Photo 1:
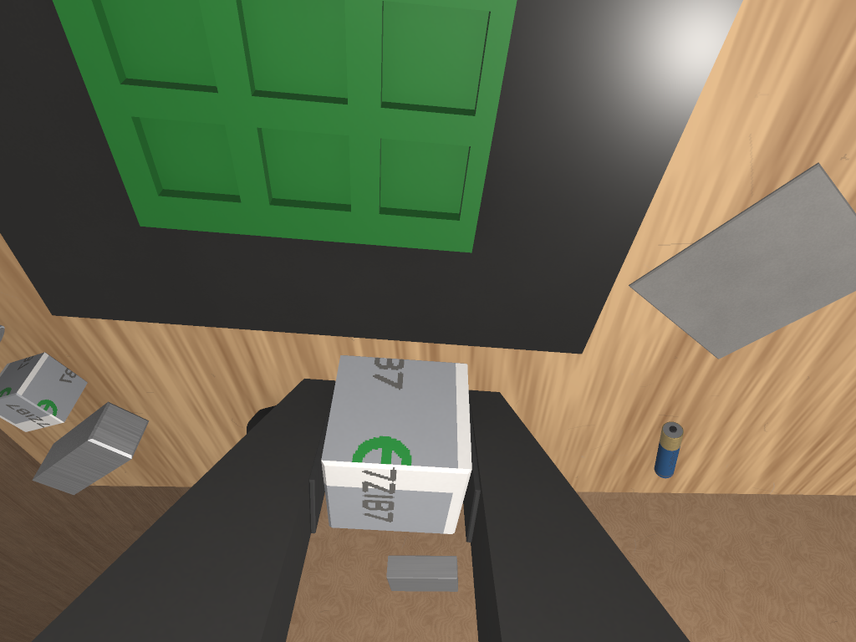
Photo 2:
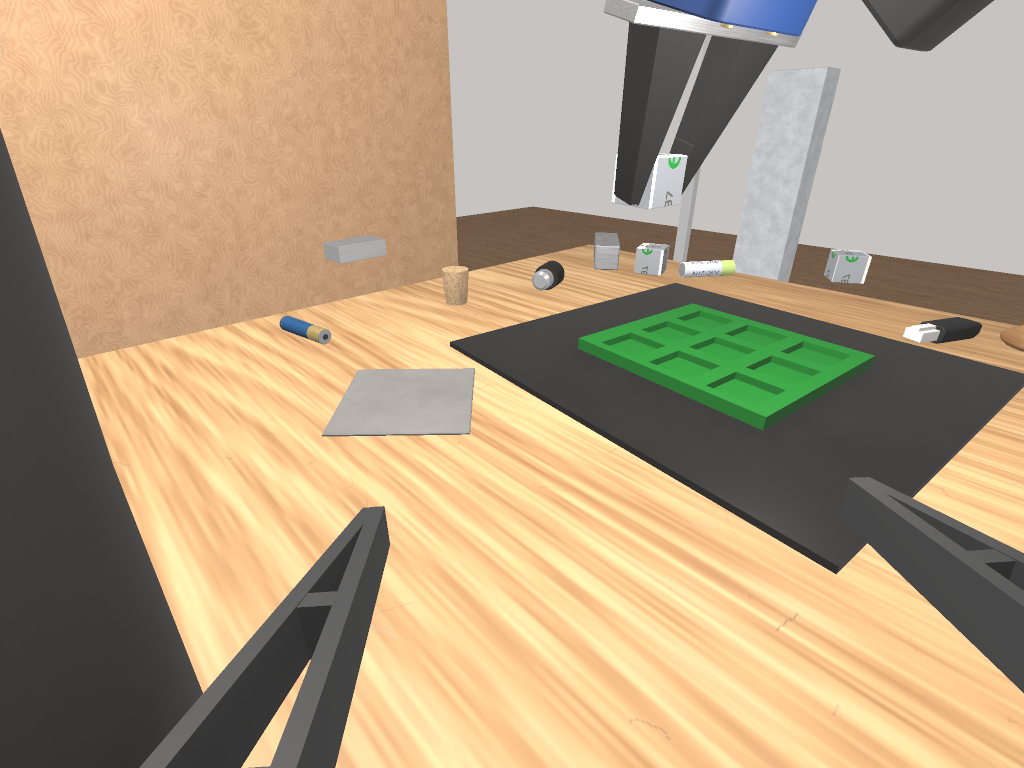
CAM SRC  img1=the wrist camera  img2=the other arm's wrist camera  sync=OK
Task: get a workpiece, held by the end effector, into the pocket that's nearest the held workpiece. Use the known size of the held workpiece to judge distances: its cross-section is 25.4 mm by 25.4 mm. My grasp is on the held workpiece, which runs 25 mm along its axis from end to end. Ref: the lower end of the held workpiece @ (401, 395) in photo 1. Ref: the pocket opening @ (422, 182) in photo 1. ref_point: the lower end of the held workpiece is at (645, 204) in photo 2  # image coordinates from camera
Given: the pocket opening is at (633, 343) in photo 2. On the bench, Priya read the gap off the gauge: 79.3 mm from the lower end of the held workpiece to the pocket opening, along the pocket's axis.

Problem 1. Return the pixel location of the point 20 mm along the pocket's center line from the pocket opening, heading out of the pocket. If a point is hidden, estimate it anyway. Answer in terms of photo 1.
(419, 219)
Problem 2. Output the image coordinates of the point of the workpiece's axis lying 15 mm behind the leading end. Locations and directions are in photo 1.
(397, 456)
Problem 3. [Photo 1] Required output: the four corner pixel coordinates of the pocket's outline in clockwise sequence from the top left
(380, 138), (470, 146), (459, 220), (379, 214)
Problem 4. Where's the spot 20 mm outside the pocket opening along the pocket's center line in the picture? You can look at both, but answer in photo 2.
(636, 312)
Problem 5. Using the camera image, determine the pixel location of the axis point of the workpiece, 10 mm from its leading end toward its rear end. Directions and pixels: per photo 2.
(647, 184)
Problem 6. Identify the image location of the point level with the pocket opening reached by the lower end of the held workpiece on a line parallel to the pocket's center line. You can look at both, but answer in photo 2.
(629, 341)
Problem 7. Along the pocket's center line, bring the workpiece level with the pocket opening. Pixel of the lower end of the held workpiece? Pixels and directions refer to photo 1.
(416, 192)
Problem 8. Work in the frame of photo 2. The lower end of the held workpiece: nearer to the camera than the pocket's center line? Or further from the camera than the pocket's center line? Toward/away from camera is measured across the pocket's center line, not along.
further
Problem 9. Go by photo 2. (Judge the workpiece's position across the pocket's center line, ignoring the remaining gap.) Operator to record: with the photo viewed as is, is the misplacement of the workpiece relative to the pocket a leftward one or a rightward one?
Leftward
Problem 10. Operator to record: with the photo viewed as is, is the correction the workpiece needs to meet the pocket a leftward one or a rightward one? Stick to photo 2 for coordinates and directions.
Rightward
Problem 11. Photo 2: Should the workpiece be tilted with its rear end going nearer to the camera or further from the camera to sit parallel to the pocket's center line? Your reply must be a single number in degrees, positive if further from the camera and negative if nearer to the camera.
1
